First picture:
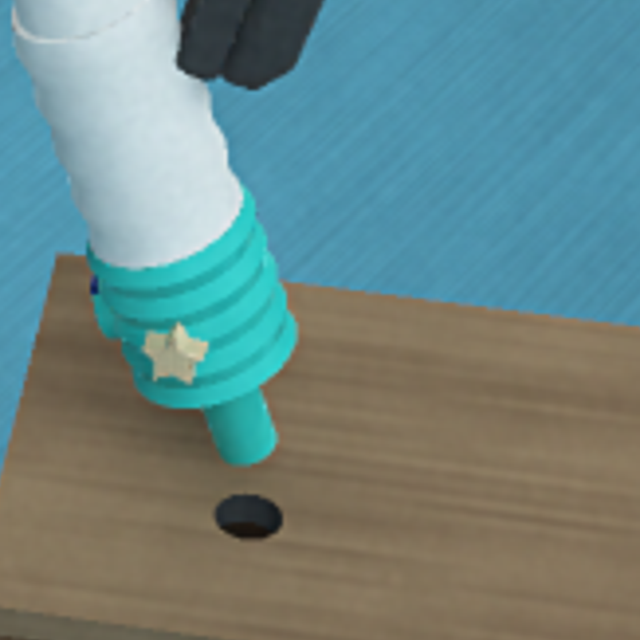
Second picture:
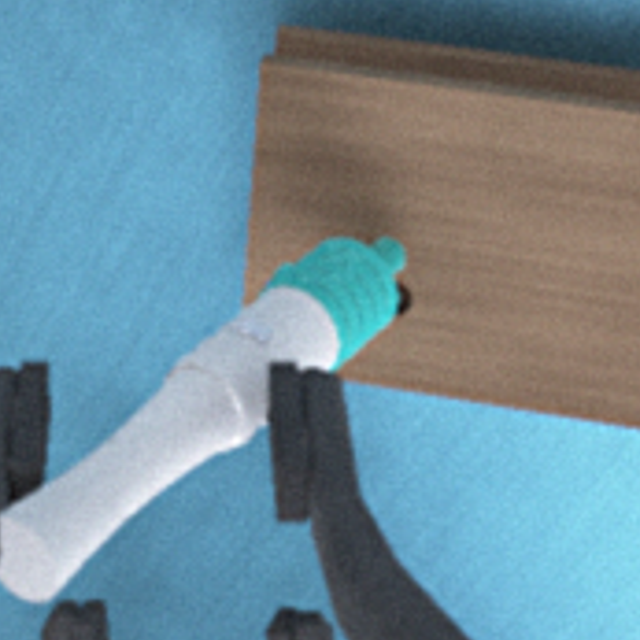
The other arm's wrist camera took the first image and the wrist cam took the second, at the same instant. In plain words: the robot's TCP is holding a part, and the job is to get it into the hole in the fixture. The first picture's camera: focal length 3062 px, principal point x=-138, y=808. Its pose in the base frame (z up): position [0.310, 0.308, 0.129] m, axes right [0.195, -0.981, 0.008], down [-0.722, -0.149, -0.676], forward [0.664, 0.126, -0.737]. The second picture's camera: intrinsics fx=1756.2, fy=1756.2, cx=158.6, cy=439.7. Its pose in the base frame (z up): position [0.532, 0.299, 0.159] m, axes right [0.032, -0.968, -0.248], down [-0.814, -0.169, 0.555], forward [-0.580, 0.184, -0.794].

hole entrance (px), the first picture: x=248, y=516
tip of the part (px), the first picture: x=248, y=446
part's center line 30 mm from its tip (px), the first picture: x=95, y=23
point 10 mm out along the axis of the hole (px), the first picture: x=266, y=383
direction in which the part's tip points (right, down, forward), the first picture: [0.35, 0.66, 0.66]
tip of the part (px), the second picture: x=390, y=253
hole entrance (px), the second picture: x=392, y=298
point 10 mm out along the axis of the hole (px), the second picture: x=377, y=351
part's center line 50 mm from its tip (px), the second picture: x=68, y=518
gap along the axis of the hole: 0.8 mm
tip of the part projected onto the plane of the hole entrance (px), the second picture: x=391, y=250
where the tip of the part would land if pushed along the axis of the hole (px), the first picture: x=247, y=456

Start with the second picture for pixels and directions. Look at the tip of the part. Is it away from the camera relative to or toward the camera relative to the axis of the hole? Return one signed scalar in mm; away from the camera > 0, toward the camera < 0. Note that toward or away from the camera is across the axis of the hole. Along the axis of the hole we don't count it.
-5.2

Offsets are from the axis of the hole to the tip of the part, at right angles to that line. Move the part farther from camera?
Yes

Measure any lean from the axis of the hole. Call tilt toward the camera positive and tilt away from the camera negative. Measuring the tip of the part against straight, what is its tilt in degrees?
+4.7°

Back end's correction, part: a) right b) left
a

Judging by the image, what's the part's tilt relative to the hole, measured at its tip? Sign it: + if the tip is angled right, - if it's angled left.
20.7°
